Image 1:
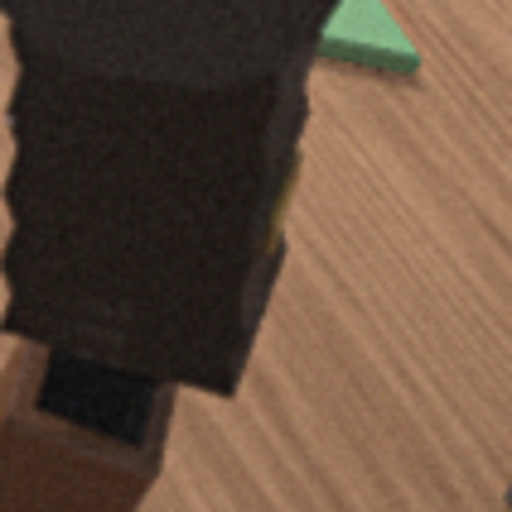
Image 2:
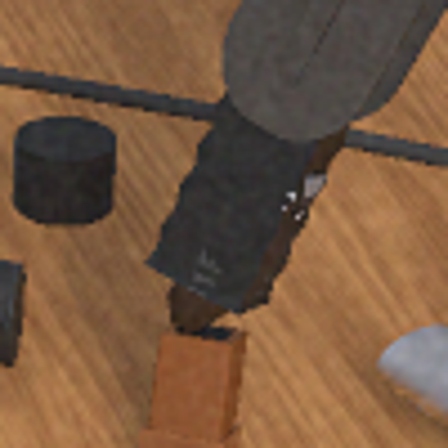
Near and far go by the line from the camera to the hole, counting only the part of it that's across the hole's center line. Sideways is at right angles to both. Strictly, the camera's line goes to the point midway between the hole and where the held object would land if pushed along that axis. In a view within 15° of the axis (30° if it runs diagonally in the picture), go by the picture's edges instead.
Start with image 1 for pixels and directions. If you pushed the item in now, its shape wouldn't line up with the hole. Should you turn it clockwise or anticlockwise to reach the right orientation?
Turn it anticlockwise.
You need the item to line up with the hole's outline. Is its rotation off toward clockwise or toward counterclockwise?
It's off toward clockwise.
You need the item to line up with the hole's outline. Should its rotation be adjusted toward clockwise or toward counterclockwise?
It should be adjusted toward counterclockwise.
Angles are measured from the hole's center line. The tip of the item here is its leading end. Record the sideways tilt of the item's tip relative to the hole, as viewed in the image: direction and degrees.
Right, 16.4°
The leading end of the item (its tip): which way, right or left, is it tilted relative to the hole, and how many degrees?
Right, 16.4°
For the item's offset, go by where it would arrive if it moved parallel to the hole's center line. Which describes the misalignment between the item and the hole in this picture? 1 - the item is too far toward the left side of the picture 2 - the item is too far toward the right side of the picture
2
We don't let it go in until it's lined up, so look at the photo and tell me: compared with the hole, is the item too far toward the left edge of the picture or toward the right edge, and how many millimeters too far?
Toward the right edge, 1 mm
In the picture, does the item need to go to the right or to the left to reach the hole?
It needs to go to the left.
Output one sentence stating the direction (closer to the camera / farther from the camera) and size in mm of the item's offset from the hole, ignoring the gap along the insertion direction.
The item is 3 mm farther from the camera.
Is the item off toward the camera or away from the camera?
away from the camera
